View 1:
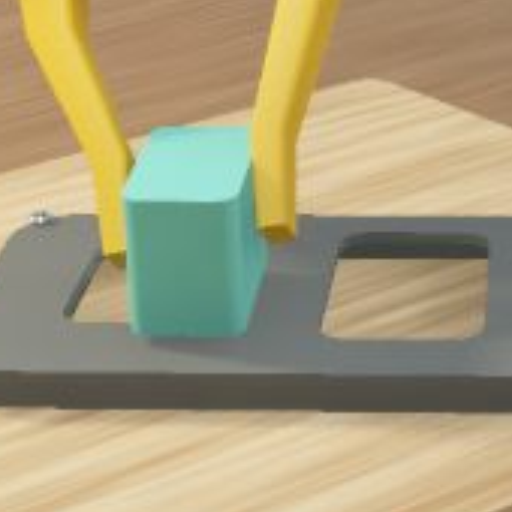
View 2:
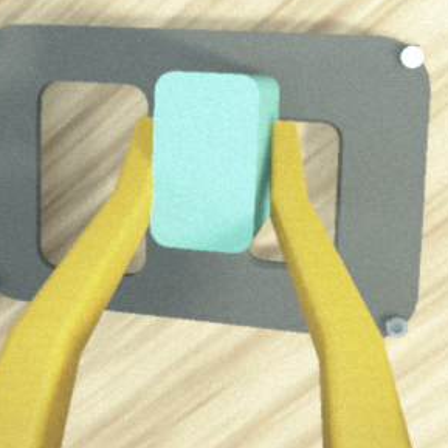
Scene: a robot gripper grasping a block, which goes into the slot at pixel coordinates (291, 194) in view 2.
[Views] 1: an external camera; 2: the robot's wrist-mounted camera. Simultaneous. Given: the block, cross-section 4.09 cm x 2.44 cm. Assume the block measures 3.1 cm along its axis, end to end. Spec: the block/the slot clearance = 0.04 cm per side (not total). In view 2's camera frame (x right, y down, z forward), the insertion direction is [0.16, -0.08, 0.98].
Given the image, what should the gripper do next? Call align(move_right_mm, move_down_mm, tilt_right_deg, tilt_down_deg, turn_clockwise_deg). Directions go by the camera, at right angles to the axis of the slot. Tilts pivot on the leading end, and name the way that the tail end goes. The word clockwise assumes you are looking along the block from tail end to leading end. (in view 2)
align(16.0, 14.2, 0, 2, 0)
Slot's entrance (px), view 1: (139, 280)
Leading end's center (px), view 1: (201, 292)
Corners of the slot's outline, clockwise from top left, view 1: (104, 244), (209, 245), (179, 320), (64, 319)
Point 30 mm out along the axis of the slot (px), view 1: (131, 156)
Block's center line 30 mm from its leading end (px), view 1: (193, 166)
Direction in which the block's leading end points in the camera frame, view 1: [0.03, 0.94, 0.34]
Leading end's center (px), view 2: (233, 145)
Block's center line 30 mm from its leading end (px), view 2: (204, 161)
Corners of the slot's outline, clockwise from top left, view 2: (250, 119), (339, 124), (332, 270), (245, 261)
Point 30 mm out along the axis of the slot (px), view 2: (275, 226)
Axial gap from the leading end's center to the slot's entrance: 3.3 mm
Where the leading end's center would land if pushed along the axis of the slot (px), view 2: (236, 144)
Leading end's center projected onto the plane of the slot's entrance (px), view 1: (202, 306)
